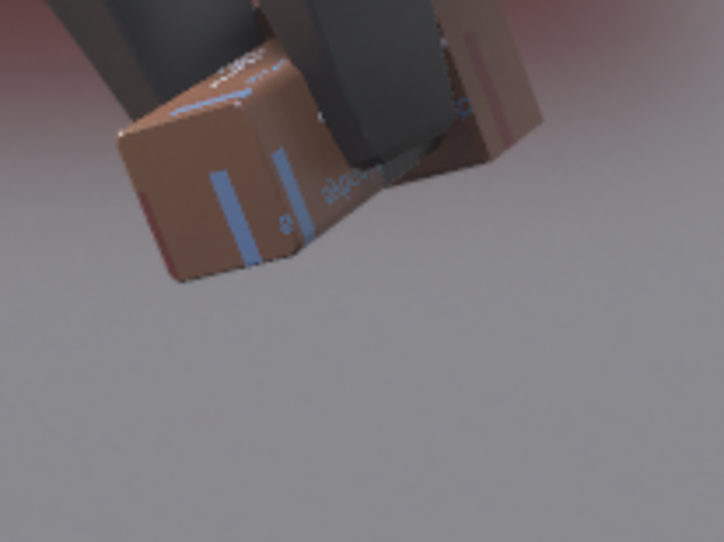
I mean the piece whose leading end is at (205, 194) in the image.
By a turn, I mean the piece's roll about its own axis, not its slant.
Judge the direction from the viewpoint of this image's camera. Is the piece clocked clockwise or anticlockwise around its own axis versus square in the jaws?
clockwise
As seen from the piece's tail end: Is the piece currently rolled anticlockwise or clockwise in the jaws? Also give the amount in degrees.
anticlockwise, 6 degrees
